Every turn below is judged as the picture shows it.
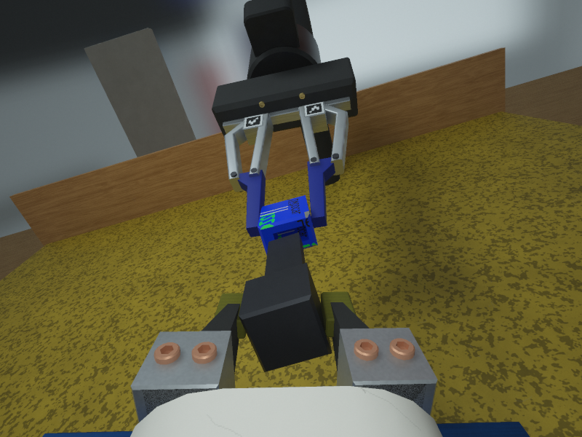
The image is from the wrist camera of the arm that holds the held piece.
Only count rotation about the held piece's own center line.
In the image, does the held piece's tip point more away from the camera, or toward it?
Away
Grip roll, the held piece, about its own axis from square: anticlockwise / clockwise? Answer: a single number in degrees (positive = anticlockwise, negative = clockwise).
18
